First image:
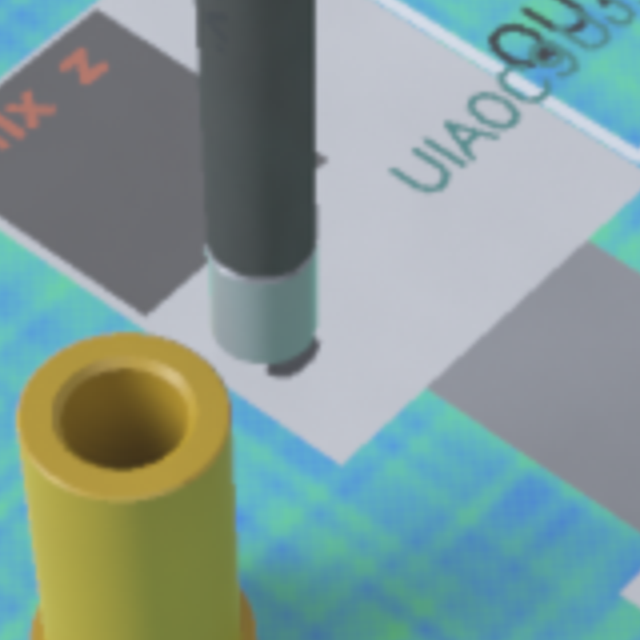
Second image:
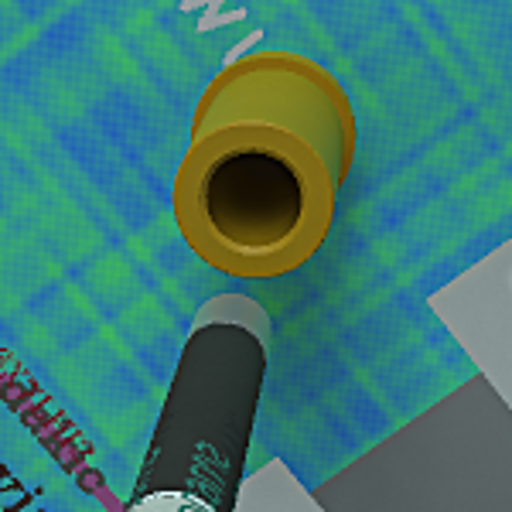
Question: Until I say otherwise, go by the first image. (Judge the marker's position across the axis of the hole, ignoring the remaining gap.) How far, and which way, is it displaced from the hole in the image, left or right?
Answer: 16.3 mm right
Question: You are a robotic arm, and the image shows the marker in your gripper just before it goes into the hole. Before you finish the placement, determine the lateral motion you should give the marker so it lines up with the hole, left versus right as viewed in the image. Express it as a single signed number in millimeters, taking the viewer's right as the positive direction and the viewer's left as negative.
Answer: -16.3 mm
